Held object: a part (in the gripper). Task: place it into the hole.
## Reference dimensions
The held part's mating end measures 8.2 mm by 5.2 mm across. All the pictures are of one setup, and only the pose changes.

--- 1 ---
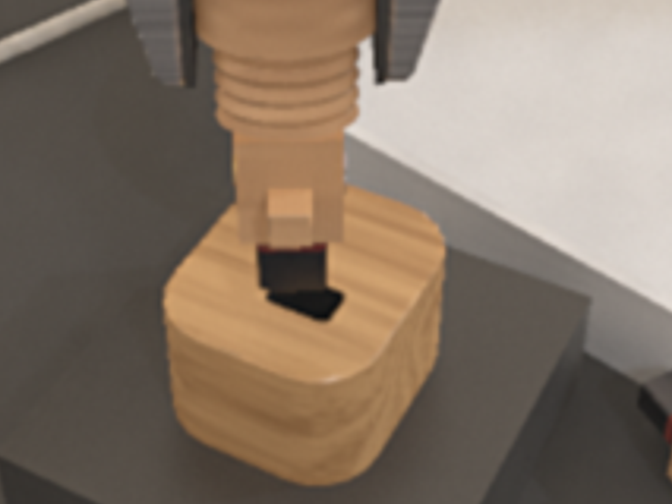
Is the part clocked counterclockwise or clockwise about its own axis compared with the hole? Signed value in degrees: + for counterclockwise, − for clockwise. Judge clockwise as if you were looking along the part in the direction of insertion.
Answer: 29.3

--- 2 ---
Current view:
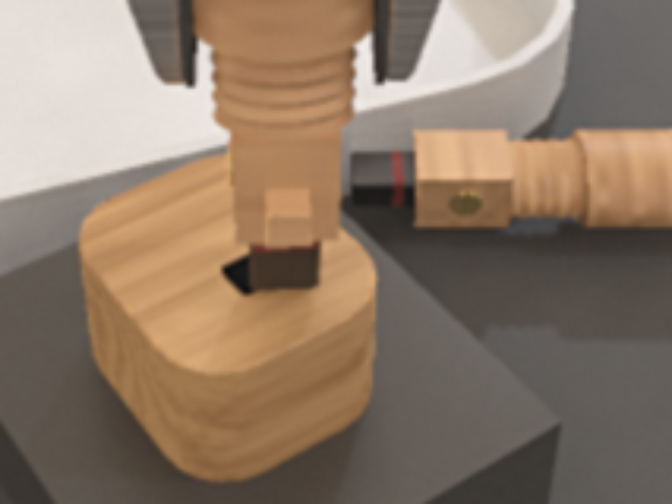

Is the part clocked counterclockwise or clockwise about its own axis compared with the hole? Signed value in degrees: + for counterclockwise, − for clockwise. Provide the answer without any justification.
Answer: -30.8
